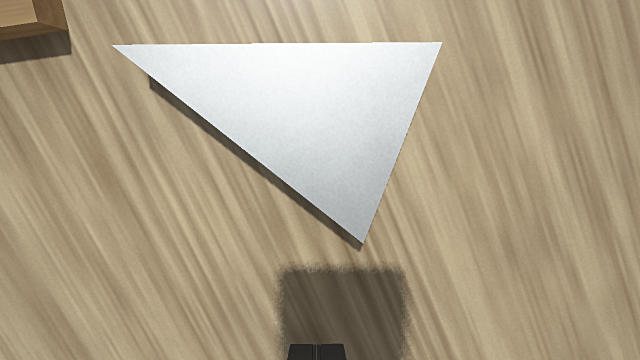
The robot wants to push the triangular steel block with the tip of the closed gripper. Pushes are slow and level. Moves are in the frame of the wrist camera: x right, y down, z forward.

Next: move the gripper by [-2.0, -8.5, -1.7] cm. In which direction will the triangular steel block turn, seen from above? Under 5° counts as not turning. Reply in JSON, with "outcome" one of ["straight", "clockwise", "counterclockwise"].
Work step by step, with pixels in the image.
The push goes from [316, 358] to [248, 97].
In the image, it goes mostly up.
The center of mass is at [308, 113].
The push's line passes left of the center of mass.
Pushing up, left of the center of mass, turns it clockwise.
Answer: {"outcome": "clockwise"}
